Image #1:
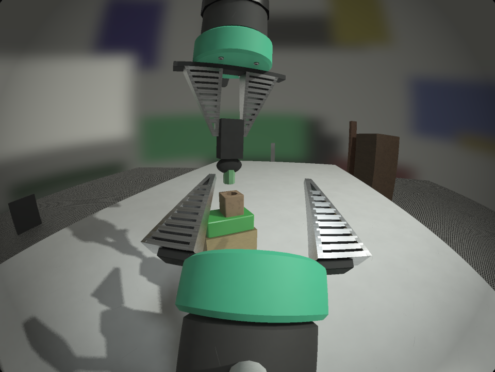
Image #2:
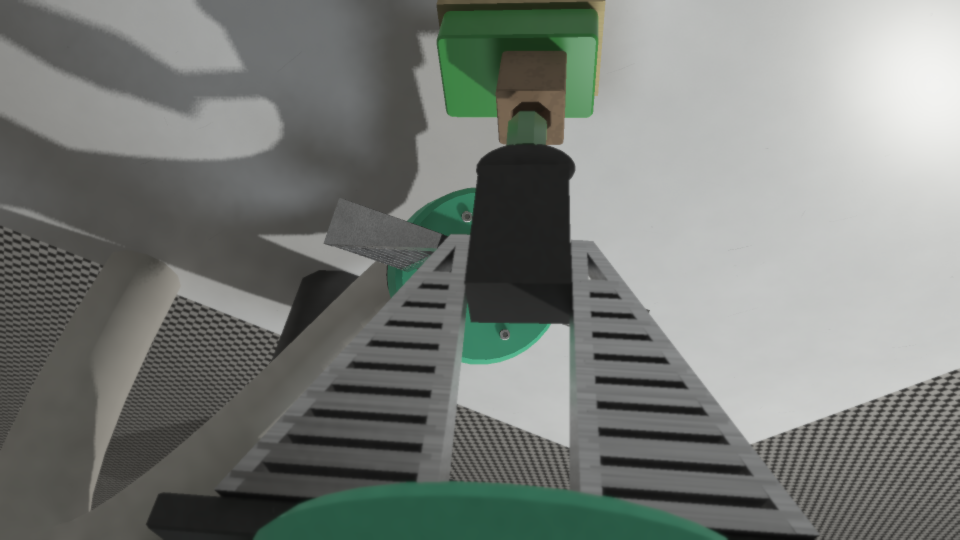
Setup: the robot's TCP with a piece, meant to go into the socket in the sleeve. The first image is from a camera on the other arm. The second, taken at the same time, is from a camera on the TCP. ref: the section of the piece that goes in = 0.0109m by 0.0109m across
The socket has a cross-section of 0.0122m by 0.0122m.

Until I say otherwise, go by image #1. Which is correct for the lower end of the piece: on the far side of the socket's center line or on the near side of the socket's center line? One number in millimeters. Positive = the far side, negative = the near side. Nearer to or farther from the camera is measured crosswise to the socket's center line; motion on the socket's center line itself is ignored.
4.2
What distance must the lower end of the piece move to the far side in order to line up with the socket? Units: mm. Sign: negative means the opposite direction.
-4.2
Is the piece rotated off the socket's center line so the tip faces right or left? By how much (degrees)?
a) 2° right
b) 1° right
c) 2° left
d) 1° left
c
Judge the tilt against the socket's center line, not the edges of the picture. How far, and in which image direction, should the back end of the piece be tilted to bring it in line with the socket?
2° to the left
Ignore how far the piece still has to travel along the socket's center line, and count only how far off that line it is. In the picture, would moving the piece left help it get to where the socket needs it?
No
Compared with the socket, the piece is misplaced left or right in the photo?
Left
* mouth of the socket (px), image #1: [231, 193]
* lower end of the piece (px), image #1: [229, 183]
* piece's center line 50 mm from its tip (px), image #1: [230, 133]
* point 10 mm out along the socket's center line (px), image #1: [230, 183]
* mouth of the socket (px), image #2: [530, 118]
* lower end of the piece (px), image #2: [527, 126]
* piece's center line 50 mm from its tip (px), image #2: [520, 256]
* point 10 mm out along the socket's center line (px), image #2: [528, 139]
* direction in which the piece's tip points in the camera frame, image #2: [0.08, -0.77, 0.64]
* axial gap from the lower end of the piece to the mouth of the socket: 9.7 mm
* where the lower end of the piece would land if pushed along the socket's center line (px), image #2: [529, 106]
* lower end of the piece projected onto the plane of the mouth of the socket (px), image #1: [229, 192]
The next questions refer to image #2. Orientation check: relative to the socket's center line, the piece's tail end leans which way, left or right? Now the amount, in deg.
right, 2°
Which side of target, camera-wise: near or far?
Near.
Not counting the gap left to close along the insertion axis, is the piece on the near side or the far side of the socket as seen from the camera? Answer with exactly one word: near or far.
near
